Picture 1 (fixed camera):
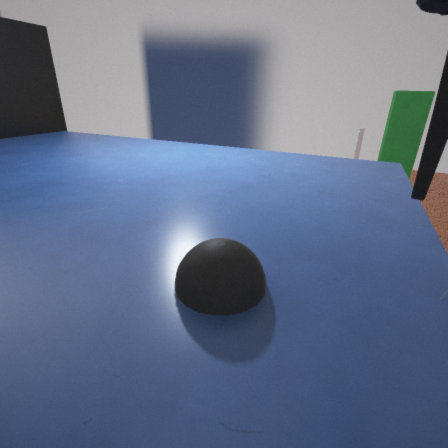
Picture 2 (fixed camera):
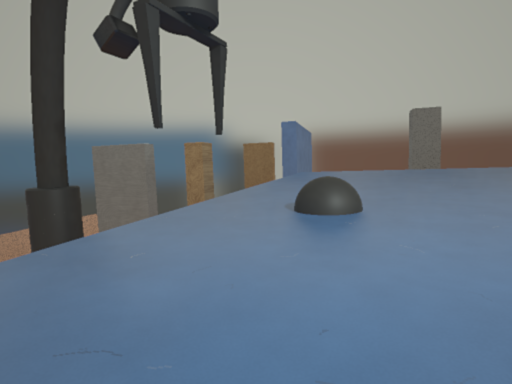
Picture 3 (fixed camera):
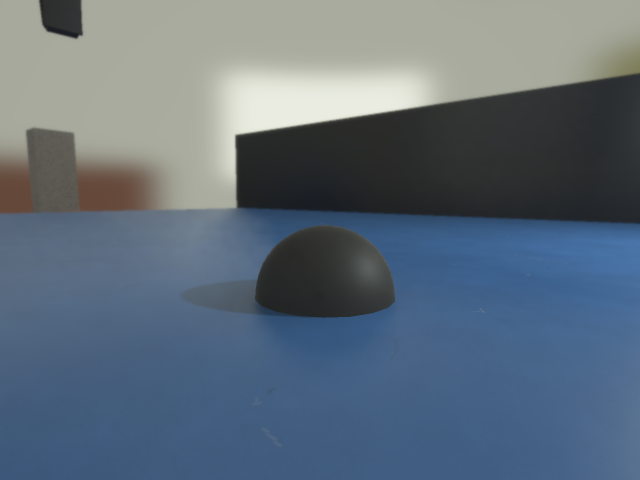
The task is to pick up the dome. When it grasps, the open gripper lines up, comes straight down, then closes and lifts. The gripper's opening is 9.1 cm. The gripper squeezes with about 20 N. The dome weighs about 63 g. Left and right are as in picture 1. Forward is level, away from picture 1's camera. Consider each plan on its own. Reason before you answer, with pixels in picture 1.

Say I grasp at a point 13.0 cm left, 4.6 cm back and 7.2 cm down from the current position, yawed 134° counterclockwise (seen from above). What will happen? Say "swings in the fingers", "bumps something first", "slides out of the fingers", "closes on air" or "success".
Open fingertips: [168, 308] and [302, 296]
Their height above the table: 1.6 cm
Way in: clear.
Between the pads: nothing. They close 0.5 cm to the side of it.
Answer: closes on air

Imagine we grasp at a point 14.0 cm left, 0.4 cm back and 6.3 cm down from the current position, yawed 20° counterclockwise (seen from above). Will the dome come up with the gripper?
Open fingertips: [203, 292] and [236, 232]
Their height above the table: 2.4 cm
Way in: clear.
The fingers overlap it by 1.3 cm from their tips.
They meet a corner or a slope.
That's too steep for friction to hold.
Answer: No.
